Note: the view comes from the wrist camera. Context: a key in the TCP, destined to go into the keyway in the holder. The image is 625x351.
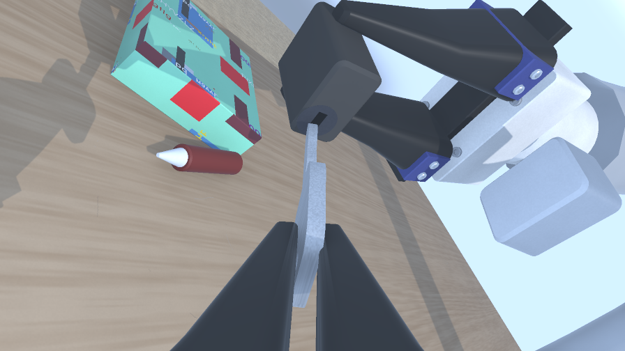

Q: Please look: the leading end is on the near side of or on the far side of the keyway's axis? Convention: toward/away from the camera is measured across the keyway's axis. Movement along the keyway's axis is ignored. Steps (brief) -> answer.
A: Leading end at (311, 126), keyway at (317, 121)
Gap along the axis ≈ 0.5 mm
Pushed straight in, it lands at (311, 125)
Its miss has a component of 2.4 px to the far side
Scale that way ≈ 2.44 px/mm
Offset = 2.4 / 2.44 = 1.0 mm
Answer: Far side

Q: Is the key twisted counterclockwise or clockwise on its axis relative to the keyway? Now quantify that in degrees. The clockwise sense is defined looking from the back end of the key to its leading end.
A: Counterclockwise, 22 deg

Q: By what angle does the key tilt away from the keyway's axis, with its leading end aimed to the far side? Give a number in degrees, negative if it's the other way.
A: 10

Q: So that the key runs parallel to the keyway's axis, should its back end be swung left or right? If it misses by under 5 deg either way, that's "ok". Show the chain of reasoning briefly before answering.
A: Leading end at (311, 126)
50 mm back along its center line: (304, 264)
If it were straight, that would be at (348, 277)
The difference has a component of 38.1 px left
At about 4.59 px/mm, that's 38.1 / 4.59 = 8.3 mm
Its back end leans asin(8.3 / 50) = 10° that way, so its leading end points right
Answer: Right

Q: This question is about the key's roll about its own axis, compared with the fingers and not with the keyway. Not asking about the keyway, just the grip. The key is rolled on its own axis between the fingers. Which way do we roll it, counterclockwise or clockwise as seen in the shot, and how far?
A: Counterclockwise, 8°

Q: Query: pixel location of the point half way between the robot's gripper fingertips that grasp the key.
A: (307, 234)

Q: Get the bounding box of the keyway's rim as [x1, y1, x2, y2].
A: [306, 111, 327, 130]

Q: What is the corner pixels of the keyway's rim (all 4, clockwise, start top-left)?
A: (319, 111), (327, 114), (315, 130), (306, 127)

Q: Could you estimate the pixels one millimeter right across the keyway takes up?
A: 3.4

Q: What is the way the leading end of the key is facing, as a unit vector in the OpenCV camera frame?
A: [0.03, -0.67, 0.74]

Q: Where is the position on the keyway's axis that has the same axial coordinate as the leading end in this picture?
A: (317, 122)
